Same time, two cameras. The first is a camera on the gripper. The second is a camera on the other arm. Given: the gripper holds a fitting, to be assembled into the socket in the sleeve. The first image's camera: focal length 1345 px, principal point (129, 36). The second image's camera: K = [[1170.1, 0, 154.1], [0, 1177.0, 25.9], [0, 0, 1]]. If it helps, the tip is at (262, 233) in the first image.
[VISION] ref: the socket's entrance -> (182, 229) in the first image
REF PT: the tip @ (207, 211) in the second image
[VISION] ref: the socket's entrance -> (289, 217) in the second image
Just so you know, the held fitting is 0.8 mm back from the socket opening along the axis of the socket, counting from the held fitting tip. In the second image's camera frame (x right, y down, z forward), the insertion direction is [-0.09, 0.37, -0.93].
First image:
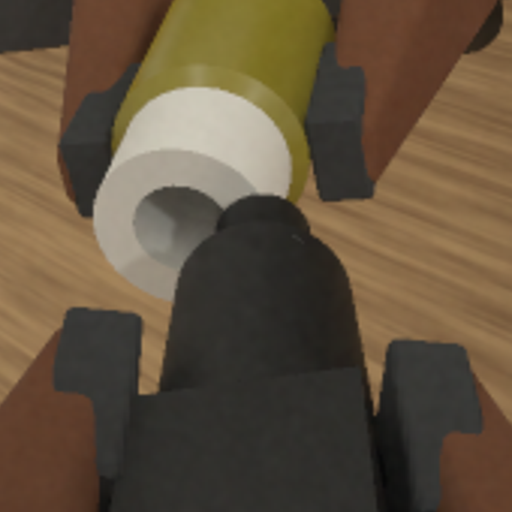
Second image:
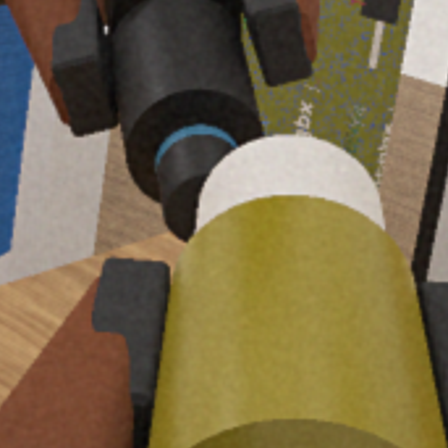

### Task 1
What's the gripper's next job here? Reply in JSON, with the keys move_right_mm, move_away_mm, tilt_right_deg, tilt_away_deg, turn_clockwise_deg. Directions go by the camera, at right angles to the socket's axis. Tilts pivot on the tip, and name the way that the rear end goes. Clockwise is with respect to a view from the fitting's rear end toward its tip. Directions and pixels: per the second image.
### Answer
{"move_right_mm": 7.2, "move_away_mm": -0.3, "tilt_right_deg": 9, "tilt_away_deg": 3, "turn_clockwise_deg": 0}
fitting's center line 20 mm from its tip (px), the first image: (263, 373)
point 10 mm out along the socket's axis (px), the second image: (287, 163)
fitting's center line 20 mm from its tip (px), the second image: (186, 102)
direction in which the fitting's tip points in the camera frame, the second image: [0.07, 0.42, -0.90]
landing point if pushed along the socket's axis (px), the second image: (207, 215)
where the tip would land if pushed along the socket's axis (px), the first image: (264, 228)
